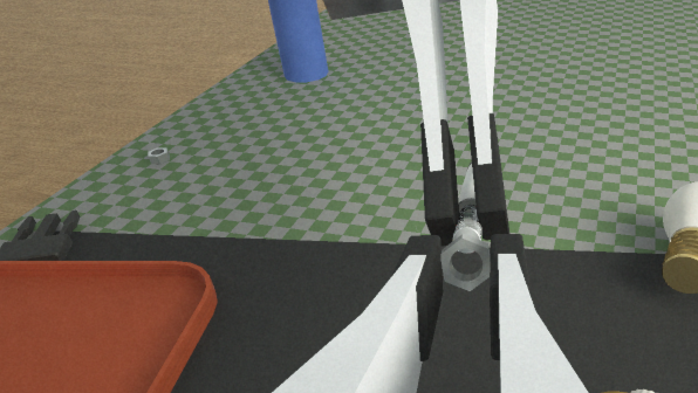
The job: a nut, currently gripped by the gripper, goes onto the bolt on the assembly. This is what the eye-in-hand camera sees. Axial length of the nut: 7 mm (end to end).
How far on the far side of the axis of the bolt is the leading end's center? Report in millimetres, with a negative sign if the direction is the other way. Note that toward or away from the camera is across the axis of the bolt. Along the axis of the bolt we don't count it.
+4.9
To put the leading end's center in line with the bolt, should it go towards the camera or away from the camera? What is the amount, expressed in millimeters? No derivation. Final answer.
towards, 4.9 mm
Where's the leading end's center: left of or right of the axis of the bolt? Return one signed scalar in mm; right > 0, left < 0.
+1.0
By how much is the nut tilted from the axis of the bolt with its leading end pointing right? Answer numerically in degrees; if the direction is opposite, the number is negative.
+0.7
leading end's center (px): (467, 258)
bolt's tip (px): (466, 240)
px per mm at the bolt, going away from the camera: 3.5
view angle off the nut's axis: 14.1°
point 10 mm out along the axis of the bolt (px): (464, 250)
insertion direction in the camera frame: [0.02, -0.24, 0.97]
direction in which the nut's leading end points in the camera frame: [0.02, -0.18, 0.98]
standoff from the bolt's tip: 0.5 mm
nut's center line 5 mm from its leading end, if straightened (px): (466, 264)
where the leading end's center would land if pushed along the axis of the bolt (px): (467, 258)
